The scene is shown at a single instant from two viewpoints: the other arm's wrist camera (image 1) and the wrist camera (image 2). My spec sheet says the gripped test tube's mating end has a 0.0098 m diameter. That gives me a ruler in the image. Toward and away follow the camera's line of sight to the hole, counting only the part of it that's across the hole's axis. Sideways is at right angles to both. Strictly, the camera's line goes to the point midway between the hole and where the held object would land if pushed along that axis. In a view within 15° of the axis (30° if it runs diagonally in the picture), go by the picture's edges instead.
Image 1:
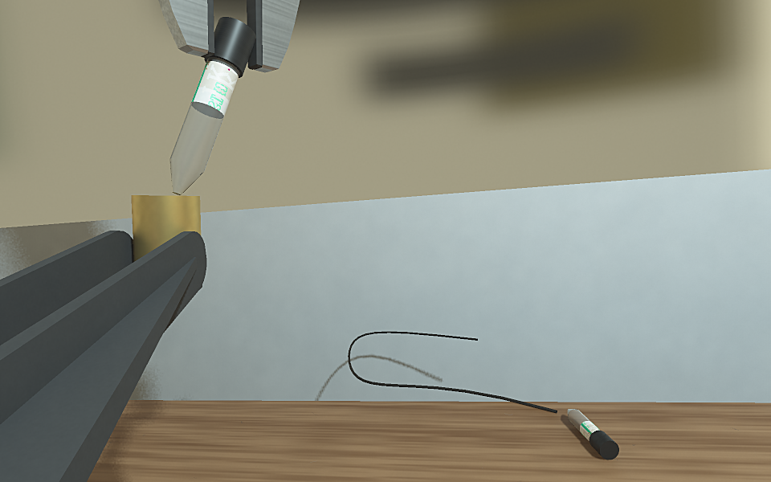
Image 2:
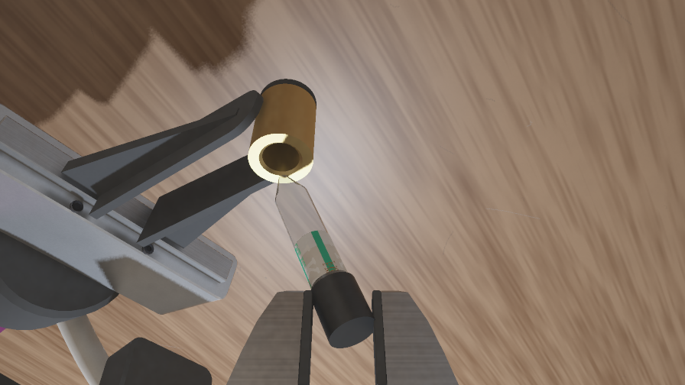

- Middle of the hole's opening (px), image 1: (166,195)
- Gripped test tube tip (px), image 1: (176,193)
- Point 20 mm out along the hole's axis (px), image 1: (164,127)
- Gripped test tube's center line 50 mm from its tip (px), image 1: (232,43)
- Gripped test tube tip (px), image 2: (282,177)
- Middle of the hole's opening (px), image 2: (280,159)
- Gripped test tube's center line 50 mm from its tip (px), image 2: (345,315)
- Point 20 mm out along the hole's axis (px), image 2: (274,209)
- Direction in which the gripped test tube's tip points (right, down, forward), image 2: [-0.37, -0.66, 0.66]
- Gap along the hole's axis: 0.6 mm
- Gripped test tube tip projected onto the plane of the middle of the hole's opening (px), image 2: (282,176)
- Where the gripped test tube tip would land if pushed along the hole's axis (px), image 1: (176,195)
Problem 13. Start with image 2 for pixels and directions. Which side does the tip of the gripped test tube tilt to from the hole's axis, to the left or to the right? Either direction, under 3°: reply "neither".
Left
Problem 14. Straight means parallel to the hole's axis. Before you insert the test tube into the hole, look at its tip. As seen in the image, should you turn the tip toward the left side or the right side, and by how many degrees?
The right side, 21 degrees
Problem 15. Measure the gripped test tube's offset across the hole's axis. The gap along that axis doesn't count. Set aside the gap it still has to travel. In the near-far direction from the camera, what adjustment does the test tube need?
Move it nearer the camera.
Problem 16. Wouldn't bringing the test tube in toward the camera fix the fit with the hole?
Yes
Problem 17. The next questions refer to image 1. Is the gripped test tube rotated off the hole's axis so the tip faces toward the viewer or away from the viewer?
Toward
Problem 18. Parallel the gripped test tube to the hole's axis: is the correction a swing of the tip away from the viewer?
Yes
